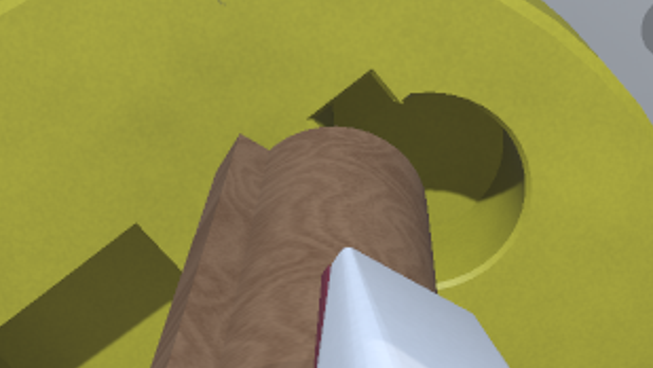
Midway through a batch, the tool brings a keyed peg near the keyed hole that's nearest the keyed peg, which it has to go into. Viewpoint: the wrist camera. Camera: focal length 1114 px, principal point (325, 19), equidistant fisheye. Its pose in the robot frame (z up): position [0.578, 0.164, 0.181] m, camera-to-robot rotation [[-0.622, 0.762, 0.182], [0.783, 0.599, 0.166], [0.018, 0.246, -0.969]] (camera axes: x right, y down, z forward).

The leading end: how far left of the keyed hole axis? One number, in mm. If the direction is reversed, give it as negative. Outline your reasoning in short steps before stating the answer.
Leading end at (334, 213), keyed hole at (424, 195)
Gap along the axis ≈ 3.9 mm
Pushed straight in, it lands at (333, 203)
Its miss has a component of 90.9 px left
Scale that way ≈ 6.57 px/mm
Offset = 90.9 / 6.57 = 13.8 mm
Final answer: 13.8
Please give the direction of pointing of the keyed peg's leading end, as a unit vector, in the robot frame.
[-0.04, 0.04, -1.00]
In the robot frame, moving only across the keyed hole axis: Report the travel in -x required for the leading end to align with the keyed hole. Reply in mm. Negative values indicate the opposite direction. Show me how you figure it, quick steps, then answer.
Move right ≈ 13.8 mm, along [-0.74, 0.67, 0.00]
Move away from the camera ≈ 1.2 mm, along [0.67, 0.74, 0.00]
x: 13.8 × -0.74 + 1.2 × 0.67 = -9.4 mm
Final answer: 9.4
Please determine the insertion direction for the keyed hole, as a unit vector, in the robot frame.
[0.00, 0.00, -1.00]
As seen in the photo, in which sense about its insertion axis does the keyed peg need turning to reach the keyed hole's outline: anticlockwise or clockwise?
clockwise
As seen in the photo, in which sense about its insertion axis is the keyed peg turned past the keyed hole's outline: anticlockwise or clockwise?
anticlockwise
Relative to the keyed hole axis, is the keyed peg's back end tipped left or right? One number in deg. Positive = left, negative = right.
3
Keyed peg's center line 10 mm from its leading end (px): (332, 242)
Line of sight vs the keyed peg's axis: 25°
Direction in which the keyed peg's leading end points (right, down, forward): [0.04, -0.25, 0.97]
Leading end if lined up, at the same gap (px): (427, 205)
